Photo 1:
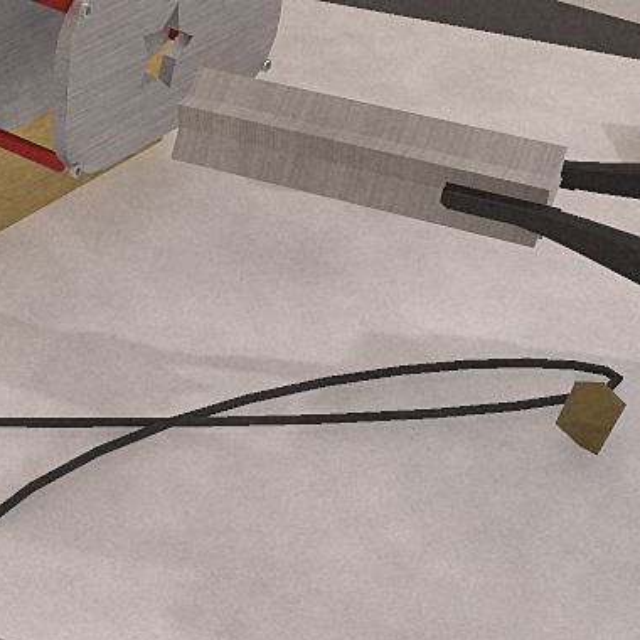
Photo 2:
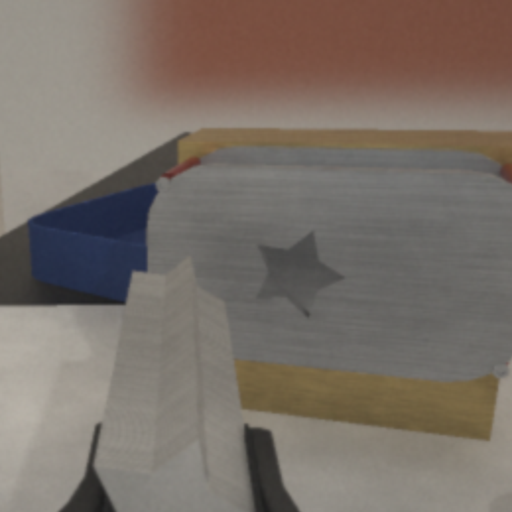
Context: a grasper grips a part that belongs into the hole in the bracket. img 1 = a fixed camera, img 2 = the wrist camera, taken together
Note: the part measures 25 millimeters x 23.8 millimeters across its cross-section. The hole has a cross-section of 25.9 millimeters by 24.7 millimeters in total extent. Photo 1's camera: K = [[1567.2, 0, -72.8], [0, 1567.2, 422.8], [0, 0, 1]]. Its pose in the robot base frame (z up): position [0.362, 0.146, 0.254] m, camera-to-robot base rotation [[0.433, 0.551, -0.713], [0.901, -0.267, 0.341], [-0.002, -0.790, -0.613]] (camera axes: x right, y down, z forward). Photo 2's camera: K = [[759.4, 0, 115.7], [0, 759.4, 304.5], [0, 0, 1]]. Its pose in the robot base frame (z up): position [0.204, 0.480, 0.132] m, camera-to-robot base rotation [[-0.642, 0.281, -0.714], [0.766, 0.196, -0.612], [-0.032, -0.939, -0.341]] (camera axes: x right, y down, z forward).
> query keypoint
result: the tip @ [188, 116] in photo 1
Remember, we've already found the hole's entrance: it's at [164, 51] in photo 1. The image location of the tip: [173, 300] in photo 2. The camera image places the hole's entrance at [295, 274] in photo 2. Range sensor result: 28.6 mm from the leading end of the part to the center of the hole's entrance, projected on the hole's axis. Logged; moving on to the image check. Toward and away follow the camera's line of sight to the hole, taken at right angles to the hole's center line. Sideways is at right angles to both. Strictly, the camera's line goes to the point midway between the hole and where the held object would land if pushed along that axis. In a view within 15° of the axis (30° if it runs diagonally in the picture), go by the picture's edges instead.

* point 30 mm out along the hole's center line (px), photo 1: [253, 83]
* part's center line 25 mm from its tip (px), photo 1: [280, 137]
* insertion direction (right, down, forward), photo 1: [-0.72, -0.42, 0.55]
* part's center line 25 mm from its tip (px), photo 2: [172, 337]
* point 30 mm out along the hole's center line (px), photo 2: [280, 310]
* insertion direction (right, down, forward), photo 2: [0.33, -0.33, 0.88]
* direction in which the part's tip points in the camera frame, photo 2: [0.08, -0.34, 0.94]
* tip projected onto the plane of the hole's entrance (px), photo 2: [199, 268]
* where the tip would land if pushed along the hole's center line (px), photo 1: [103, 83]
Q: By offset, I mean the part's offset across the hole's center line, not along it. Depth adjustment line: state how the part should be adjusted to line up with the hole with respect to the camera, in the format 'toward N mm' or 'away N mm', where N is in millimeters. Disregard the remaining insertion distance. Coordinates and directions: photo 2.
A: toward 13 mm
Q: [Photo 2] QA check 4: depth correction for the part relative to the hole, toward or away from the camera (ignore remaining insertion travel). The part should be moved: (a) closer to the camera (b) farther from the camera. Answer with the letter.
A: a
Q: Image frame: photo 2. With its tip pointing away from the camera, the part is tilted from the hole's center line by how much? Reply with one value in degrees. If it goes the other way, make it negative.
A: +7
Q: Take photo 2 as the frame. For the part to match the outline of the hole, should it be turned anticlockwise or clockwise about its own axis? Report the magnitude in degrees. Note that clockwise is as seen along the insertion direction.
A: 2° anticlockwise
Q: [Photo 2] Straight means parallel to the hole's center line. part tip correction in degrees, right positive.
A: 13
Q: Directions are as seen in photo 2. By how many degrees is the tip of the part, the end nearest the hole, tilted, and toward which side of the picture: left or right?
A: 13° to the left
